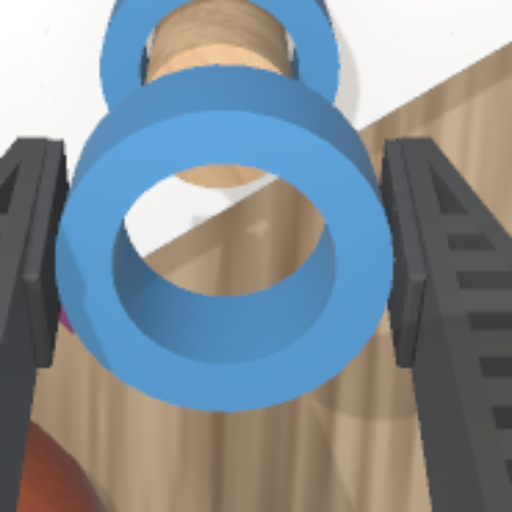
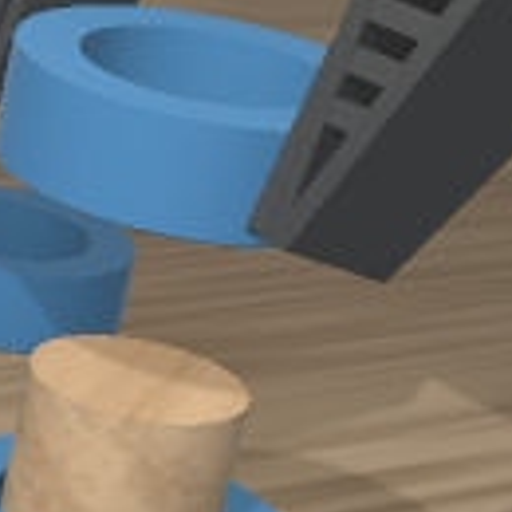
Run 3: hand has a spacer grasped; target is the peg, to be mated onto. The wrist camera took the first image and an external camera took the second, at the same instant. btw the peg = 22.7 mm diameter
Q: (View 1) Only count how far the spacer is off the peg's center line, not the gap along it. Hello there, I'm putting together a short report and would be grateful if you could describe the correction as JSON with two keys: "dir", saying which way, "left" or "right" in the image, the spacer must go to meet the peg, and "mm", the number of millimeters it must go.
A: {"dir": "left", "mm": 0.8}
